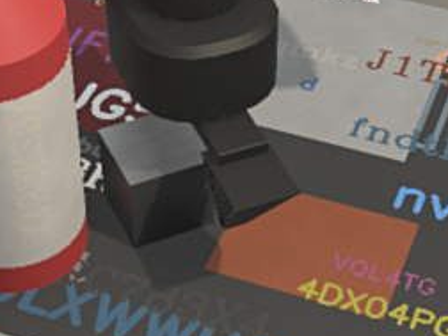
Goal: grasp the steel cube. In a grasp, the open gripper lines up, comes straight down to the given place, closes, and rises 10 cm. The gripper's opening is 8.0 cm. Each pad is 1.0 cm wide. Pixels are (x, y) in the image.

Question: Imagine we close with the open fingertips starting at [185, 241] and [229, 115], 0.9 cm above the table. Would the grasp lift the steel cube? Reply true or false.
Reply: false
